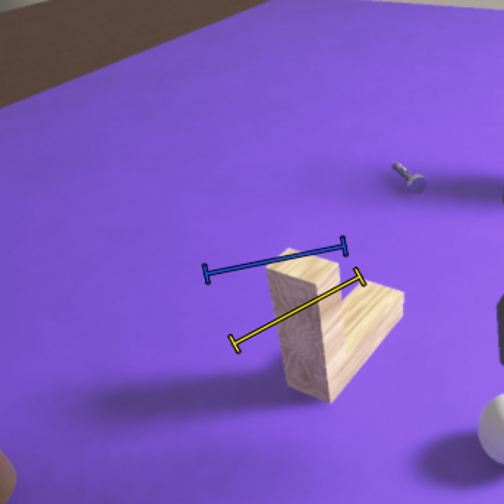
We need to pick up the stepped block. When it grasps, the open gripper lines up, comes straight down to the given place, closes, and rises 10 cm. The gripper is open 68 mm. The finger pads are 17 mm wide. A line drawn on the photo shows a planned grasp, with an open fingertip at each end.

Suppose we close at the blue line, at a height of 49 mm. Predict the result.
The fingers miss it, and close on air.
